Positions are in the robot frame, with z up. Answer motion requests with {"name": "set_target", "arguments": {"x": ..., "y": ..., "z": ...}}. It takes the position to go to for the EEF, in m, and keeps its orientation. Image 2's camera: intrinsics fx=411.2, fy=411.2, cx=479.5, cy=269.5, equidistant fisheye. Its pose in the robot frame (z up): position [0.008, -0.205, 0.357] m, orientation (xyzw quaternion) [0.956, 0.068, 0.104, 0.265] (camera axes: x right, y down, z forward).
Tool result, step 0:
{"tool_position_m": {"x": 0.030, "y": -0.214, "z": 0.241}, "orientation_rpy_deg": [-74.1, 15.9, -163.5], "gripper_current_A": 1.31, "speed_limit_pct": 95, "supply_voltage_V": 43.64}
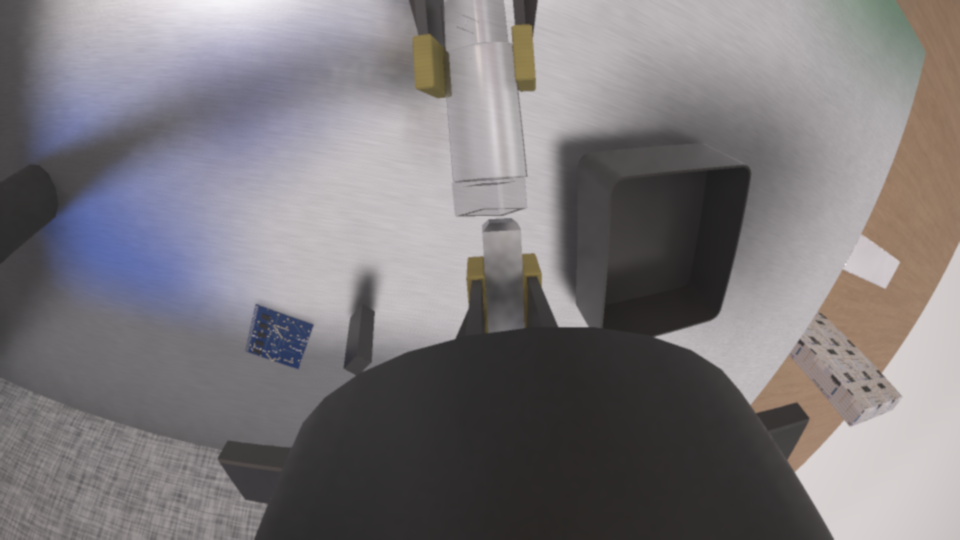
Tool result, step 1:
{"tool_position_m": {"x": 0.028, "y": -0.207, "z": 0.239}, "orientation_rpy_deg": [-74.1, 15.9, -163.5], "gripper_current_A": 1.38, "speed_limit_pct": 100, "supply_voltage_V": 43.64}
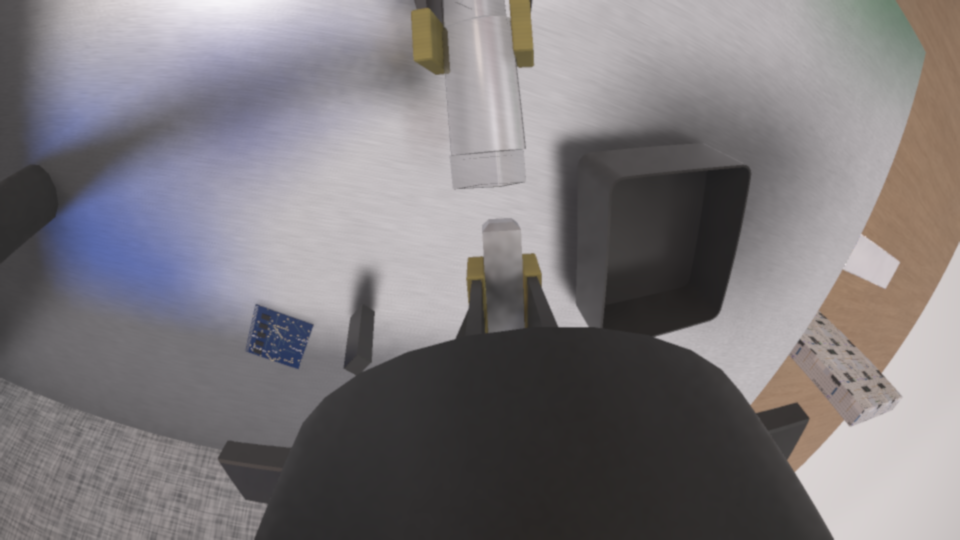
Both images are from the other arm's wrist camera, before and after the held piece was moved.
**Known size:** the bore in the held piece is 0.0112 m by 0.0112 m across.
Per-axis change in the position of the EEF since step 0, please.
{"x": -0.002, "y": 0.007, "z": -0.002}
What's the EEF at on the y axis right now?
-0.207
